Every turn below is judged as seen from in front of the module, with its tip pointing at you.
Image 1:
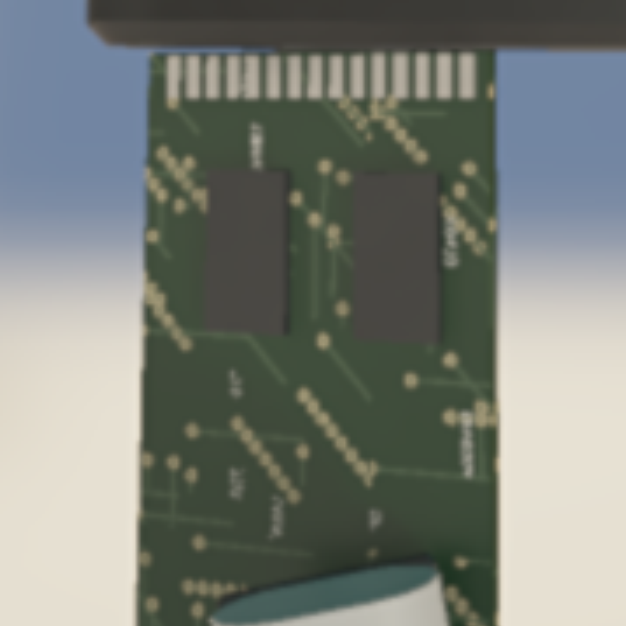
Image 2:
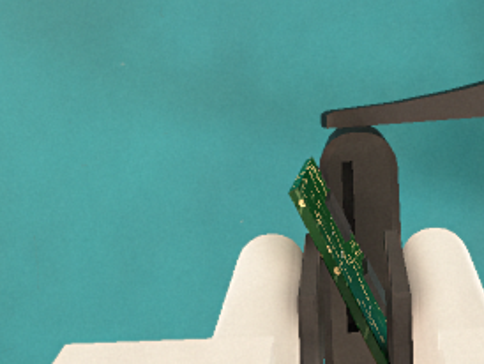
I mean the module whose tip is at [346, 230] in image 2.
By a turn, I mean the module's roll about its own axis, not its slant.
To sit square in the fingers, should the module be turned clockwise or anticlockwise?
Anticlockwise
